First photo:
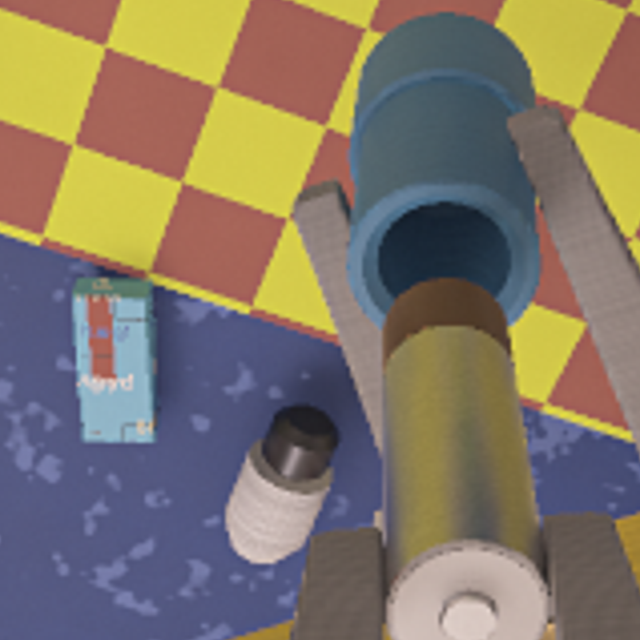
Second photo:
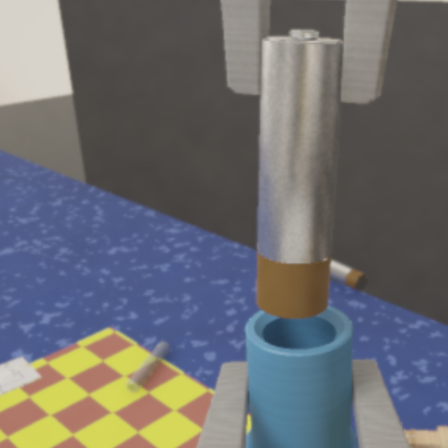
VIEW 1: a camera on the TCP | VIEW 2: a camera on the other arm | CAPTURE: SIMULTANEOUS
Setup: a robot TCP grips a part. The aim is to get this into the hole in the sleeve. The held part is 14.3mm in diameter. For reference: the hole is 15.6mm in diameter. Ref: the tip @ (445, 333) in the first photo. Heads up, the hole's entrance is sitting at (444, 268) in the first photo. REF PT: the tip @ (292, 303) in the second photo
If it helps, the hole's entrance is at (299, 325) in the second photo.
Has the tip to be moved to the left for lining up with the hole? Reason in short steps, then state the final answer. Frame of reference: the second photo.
Tip at (292, 303), hole at (299, 325)
Gap along the axis ≈ 7.3 mm
Pushed straight in, it lands at (292, 335)
Its miss has a component of 6.6 px to the left
Scale that way ≈ 4.85 px/mm
Offset = 6.6 / 4.85 = 1.4 mm
=> No
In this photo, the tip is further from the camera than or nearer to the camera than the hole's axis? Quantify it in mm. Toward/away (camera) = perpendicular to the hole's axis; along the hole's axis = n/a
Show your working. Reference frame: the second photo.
The second photo: tip at (292, 303), hole at (299, 325)
The first photo: tip at (445, 333), hole at (444, 268)
Let g be the gap along the axis, d the offset away from the second photo's camera, and s the offset to the right in the second photo
s ≈ -1.4 mm
In the second photo it looks 4.3 mm out along the axis: 0.87 g + 0.49 d = 4.3
In the first photo it looks 7.3 mm out along the axis: 0.48 g - 0.82 d - 0.32 s = 7.3
Solving: g = 7.3 mm, d = -4.1 mm
=> Nearer, 4.1 mm
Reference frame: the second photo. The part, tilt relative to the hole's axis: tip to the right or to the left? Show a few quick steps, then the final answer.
Tip at (292, 303)
50 mm back along its center line: (303, 39)
If it were straight, that would be at (286, 39)
The difference has a component of 17.1 px to the right
At about 5.91 px/mm, that's 17.1 / 5.91 = 2.9 mm
Its tail end leans asin(2.9 / 50) = 3° that way, so its tip points to the left
=> Left
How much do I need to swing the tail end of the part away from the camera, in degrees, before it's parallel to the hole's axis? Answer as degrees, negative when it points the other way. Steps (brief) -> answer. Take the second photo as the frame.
If it were straight, the part would be seen about 62° from end-on
It's seen about 64° from end-on
Its tail end leans 64 - 62 = 2° further from the camera, so its tip points nearer to the camera
=> -2
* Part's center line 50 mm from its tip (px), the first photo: (468, 612)
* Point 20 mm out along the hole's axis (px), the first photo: (443, 360)
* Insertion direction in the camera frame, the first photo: [-0.02, -0.46, 0.89]
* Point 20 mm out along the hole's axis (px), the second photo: (297, 236)
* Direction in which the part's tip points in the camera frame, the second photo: [-0.04, 0.93, 0.36]
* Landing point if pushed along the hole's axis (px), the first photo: (445, 301)
